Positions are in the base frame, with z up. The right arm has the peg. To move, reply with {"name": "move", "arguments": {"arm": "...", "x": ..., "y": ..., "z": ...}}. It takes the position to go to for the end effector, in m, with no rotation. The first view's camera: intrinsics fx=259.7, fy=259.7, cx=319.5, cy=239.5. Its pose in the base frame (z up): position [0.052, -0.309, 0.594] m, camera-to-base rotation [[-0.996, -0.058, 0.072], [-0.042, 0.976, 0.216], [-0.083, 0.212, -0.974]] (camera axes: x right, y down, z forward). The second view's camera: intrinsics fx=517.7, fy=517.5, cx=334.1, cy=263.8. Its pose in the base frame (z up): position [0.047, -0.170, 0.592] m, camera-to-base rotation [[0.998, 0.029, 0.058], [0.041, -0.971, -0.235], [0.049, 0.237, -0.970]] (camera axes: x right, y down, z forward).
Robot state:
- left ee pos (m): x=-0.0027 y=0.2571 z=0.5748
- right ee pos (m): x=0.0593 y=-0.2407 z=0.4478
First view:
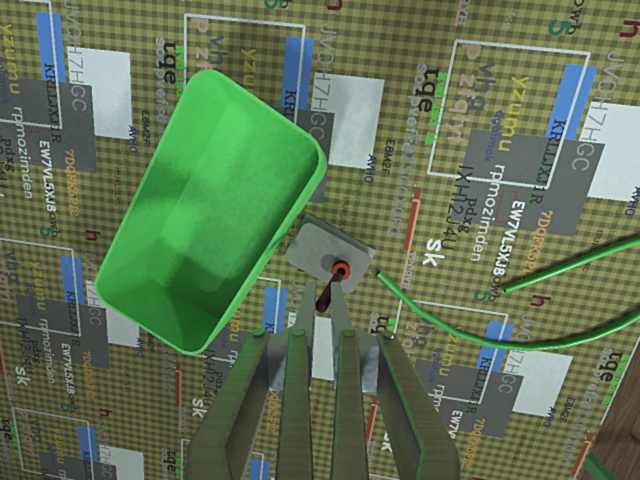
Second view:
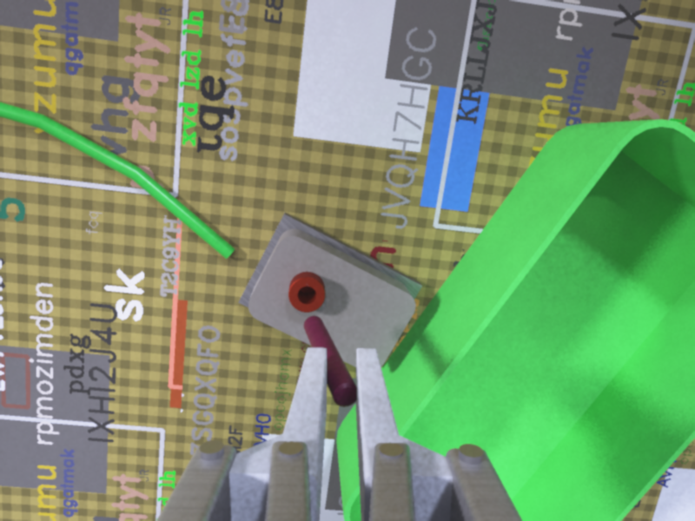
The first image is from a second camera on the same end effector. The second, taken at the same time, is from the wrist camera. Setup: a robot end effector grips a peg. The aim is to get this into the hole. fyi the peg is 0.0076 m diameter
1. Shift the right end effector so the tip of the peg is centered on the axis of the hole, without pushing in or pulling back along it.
{"name": "move", "arguments": {"arm": "right", "x": 0.0568, "y": -0.2364, "z": 0.4478}}
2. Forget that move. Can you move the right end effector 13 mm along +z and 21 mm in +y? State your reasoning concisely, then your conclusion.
Now at x=0.0593 y=-0.2407 z=0.4478
Move by x=0.0000 y=0.0210 z=0.0130
x: 0.0593 + 0.0000 = 0.0593
y: -0.2407 + 0.0210 = -0.2197
z: 0.4478 + 0.0130 = 0.4608
=> {"name": "move", "arguments": {"arm": "right", "x": 0.0593, "y": -0.2197, "z": 0.4608}}
